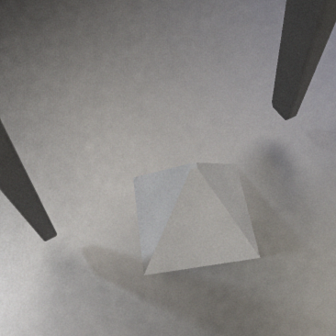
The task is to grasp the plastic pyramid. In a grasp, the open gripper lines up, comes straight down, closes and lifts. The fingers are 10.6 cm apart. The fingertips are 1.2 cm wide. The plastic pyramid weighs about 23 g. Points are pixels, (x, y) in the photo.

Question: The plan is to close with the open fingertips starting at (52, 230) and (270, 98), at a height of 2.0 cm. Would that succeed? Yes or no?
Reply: No
